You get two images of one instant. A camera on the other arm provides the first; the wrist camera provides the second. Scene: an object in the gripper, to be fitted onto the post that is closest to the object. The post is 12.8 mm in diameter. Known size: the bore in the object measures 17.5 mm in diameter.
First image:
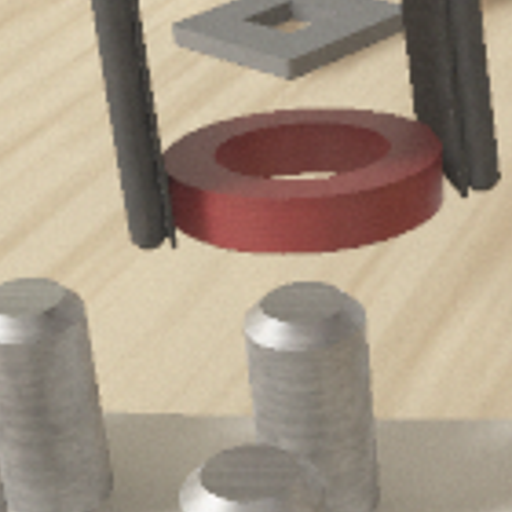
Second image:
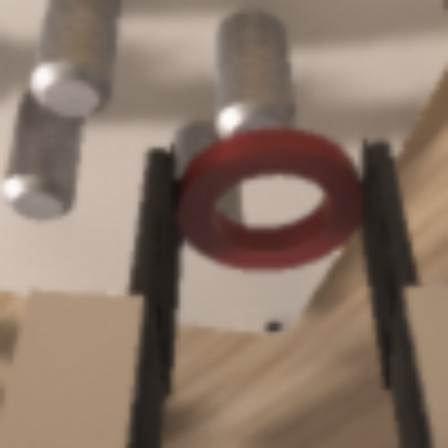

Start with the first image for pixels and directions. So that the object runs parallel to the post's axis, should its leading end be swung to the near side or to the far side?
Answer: far side

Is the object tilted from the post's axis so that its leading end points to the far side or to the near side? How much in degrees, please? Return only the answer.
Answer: 6 degrees to the near side

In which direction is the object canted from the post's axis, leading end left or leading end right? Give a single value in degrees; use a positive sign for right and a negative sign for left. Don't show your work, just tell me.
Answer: -1

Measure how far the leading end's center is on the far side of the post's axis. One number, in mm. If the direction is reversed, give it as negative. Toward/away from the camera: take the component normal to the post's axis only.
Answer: -0.8
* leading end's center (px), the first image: (305, 203)
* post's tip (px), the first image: (302, 301)
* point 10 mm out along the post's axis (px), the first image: (294, 215)
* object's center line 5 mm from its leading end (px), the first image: (302, 156)
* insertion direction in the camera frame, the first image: [0.06, 0.94, 0.34]
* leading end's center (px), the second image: (268, 190)
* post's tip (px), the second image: (257, 134)
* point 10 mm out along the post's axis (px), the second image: (260, 179)
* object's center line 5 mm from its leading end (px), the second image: (271, 212)
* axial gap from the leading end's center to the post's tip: 11.6 mm
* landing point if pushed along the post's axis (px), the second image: (264, 138)
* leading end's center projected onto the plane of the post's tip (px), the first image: (314, 304)

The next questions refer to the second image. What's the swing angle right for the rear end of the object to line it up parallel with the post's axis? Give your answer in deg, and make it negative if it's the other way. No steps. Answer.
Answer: -2

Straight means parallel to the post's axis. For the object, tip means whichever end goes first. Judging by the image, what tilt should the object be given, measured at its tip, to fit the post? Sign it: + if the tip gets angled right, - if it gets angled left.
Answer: 2°
